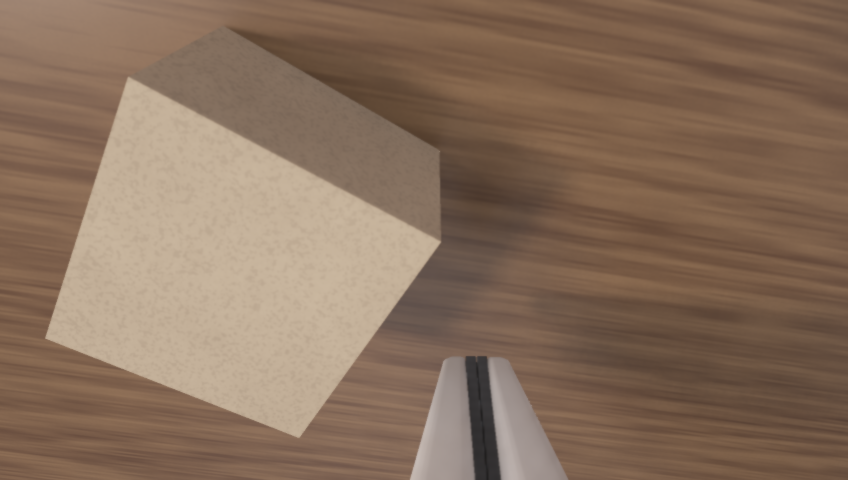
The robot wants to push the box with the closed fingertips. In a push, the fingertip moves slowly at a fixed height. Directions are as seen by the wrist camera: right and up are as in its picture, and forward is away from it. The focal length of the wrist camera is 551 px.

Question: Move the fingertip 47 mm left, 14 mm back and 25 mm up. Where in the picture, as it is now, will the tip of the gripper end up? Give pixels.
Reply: (257, 262)

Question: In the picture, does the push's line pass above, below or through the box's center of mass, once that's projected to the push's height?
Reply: Through it

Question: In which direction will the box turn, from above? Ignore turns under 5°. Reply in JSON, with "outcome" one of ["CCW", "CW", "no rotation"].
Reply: {"outcome": "no rotation"}

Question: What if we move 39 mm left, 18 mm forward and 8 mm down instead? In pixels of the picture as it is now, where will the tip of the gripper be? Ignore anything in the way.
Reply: (324, 379)

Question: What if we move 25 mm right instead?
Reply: (584, 365)
